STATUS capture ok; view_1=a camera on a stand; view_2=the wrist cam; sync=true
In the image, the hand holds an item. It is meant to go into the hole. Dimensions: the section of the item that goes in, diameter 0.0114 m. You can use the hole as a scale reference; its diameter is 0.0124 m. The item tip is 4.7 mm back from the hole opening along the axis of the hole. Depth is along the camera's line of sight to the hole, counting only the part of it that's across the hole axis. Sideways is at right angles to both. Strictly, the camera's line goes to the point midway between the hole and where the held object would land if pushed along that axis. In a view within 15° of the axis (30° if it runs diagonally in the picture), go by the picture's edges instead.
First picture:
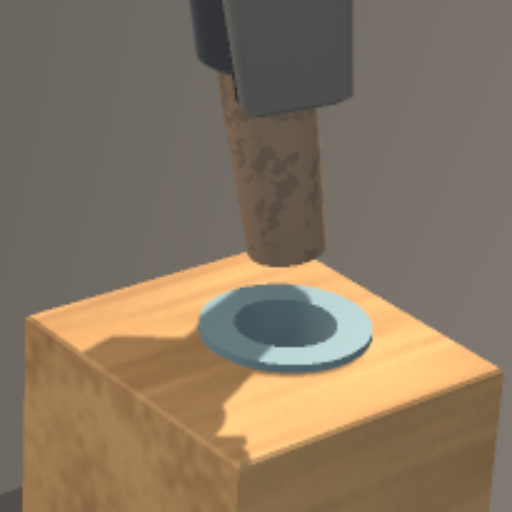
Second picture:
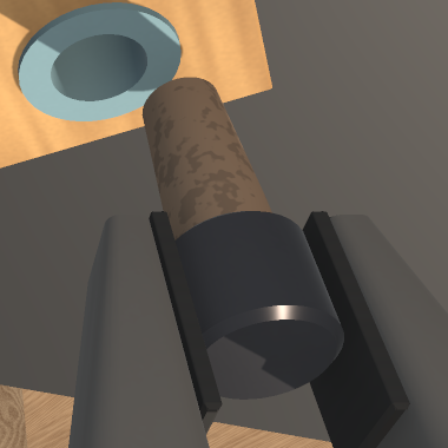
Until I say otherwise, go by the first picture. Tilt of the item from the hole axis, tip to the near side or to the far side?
Far side

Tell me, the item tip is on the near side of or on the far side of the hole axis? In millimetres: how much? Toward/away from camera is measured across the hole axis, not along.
11 mm to the far side

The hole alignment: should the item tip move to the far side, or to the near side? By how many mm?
11 mm to the near side

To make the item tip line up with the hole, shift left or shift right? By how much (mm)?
0 mm

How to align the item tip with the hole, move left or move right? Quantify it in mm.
0 mm

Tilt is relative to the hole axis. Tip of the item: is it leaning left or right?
Right.

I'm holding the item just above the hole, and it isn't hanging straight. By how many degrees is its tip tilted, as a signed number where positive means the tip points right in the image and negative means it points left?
9°
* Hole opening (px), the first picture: (285, 322)
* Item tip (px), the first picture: (287, 248)
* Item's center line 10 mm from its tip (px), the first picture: (278, 175)
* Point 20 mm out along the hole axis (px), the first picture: (295, 169)
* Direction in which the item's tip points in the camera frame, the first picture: [0.07, 0.90, 0.43]
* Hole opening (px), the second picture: (98, 69)
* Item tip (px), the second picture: (180, 107)
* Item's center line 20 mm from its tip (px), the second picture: (216, 216)
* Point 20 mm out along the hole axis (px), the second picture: (118, 192)
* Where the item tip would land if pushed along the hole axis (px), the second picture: (174, 80)
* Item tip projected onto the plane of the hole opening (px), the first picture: (284, 282)

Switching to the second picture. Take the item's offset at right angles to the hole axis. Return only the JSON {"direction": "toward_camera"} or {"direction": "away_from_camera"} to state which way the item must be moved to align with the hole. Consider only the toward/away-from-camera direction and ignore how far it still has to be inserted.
{"direction": "toward_camera"}
